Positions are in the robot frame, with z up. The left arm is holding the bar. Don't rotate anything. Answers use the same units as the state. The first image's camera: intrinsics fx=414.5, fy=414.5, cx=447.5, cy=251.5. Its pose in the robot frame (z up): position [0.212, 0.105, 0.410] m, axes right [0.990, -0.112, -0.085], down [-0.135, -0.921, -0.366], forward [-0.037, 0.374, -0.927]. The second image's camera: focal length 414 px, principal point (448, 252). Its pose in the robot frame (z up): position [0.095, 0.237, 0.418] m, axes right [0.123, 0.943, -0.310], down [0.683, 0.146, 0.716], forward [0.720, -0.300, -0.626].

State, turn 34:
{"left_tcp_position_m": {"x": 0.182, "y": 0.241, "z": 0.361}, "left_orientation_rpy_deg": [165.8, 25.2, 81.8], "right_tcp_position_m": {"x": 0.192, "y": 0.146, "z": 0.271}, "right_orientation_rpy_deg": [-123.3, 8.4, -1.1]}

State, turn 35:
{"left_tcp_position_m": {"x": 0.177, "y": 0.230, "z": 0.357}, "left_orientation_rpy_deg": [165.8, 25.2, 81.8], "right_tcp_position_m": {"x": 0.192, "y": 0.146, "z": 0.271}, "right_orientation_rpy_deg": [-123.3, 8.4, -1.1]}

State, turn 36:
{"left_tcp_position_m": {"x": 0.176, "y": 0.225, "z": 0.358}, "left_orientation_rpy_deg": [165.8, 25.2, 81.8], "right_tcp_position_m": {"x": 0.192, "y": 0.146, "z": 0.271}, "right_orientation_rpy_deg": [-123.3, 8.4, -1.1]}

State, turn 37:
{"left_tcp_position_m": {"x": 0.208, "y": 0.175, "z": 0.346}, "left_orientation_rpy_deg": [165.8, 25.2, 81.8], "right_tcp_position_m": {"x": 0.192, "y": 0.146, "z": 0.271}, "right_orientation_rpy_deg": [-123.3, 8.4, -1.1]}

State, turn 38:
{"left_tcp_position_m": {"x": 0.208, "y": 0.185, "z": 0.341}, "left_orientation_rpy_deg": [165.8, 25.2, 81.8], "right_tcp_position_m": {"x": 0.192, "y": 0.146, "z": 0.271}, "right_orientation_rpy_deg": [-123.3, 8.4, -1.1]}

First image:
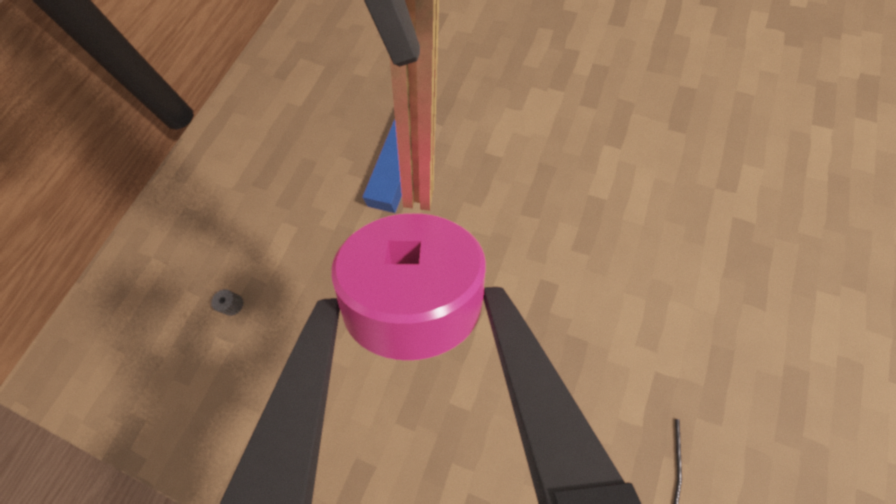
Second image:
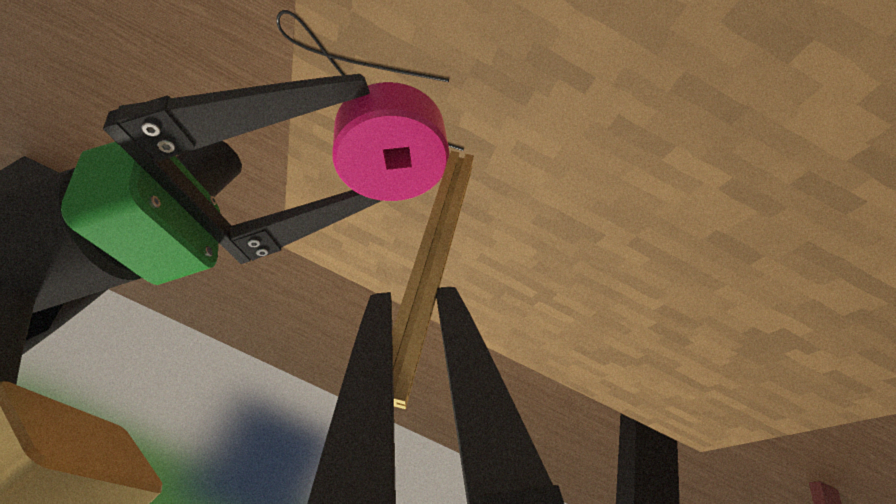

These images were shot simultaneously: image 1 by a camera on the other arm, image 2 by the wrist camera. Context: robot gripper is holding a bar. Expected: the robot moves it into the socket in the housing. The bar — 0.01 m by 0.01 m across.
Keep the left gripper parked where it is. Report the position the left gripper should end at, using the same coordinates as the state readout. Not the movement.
{"x": 0.208, "y": 0.185, "z": 0.341}
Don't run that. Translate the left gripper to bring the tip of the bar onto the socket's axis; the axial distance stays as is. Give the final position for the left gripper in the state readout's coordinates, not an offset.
{"x": 0.202, "y": 0.161, "z": 0.353}
